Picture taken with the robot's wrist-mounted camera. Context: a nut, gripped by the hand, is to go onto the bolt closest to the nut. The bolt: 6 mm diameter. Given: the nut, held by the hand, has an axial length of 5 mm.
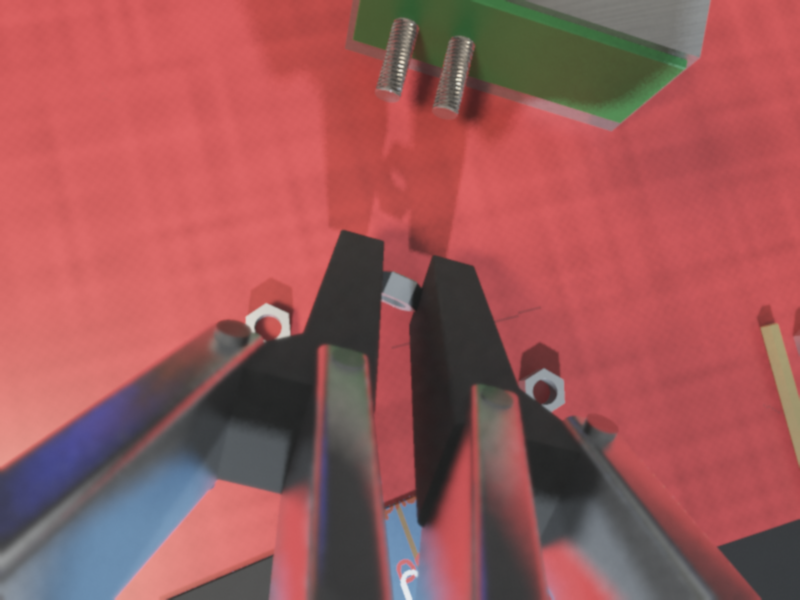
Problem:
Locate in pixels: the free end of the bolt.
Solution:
(444, 113)
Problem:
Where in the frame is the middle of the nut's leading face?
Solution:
(401, 279)
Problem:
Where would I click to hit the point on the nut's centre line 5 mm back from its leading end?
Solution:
(392, 301)
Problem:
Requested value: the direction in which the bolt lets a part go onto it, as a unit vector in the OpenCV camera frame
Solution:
[0.24, -0.96, 0.17]
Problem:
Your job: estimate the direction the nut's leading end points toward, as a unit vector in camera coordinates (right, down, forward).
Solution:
[0.39, -0.91, 0.18]
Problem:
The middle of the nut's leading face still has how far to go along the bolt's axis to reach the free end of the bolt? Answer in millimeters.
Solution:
38.5 mm
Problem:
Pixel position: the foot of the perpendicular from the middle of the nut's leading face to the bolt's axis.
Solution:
(403, 279)
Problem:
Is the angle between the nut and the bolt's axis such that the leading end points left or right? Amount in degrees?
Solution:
right, 9°
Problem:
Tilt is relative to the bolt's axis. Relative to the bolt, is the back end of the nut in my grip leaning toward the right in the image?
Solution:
No
